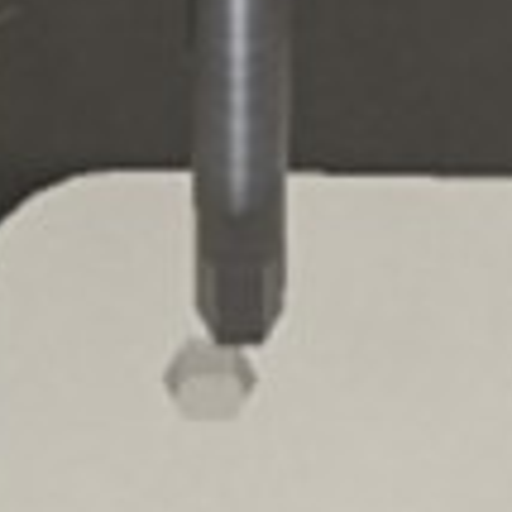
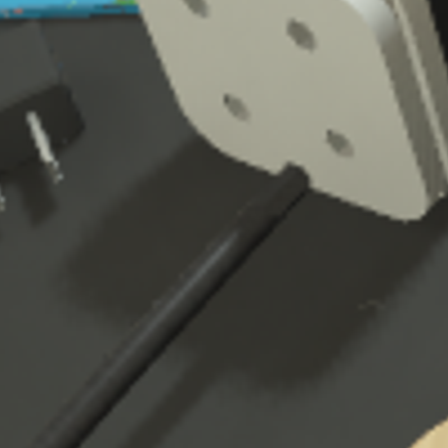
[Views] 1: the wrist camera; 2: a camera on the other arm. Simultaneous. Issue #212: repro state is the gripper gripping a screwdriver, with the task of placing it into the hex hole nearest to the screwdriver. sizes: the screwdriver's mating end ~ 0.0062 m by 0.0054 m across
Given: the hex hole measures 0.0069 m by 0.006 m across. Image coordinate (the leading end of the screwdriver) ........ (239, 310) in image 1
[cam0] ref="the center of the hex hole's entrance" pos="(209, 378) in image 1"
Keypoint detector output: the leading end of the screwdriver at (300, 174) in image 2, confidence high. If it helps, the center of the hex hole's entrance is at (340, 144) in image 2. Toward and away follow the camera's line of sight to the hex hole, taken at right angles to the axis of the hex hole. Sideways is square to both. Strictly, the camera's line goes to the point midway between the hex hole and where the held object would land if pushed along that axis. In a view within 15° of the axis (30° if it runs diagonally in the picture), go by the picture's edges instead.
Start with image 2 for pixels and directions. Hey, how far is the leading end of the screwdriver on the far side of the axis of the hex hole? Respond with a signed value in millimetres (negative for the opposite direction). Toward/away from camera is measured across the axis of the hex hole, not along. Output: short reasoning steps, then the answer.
Image 2: leading end at (300, 174), hex hole at (340, 144)
Image 1: leading end at (239, 310), hex hole at (209, 378)
Let g be the gap along the axis, d the offset away from image 2's camera, and s the offset to the right in image 2
s ≈ -1.6 mm
In image 2 it looks 8.5 mm out along the axis: 0.88 g + 0.48 d = 8.5
In image 1 it looks 2.1 mm across the axis (right is positive): 0.72 d - 0.69 s = 2.1
Solving: g = 8.9 mm, d = 1.4 mm
Answer: 1.4
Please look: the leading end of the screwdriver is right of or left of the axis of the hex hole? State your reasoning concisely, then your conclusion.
Leading end at (300, 174), hex hole at (340, 144)
Gap along the axis ≈ 8.8 mm
Pushed straight in, it lands at (331, 141)
Its miss has a component of 8.9 px left
Scale that way ≈ 5.71 px/mm
Offset = 8.9 / 5.71 = 1.6 mm
Answer: left
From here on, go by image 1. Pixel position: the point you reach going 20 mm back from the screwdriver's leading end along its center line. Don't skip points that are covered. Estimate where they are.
(239, 142)
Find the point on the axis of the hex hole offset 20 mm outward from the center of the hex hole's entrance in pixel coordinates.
(207, 218)
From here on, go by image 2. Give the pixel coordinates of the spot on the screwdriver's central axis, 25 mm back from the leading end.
(209, 273)
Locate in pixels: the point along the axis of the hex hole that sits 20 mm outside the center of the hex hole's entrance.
(269, 221)
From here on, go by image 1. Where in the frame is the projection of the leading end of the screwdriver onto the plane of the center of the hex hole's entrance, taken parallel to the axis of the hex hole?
(239, 379)
